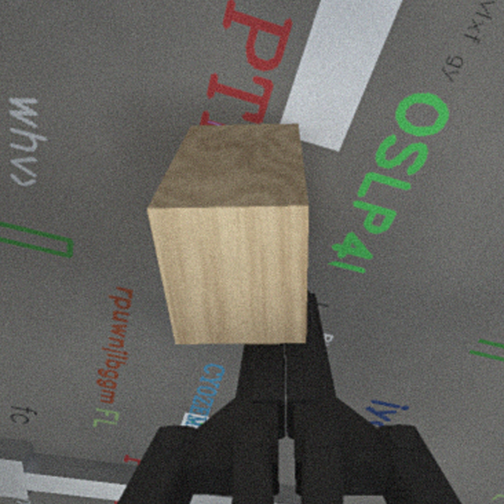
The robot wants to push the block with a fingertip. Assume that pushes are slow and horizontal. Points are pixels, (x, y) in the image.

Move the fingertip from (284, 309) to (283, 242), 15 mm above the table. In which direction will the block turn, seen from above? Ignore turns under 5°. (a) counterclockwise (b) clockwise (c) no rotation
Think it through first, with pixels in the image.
In the image, it goes mostly up.
The center of mass is at (242, 223). Projected to the push's height, it's at (244, 209).
The push's line passes right of the center of mass.
Pushing up, right of the center of mass, turns it counterclockwise.
Answer: a
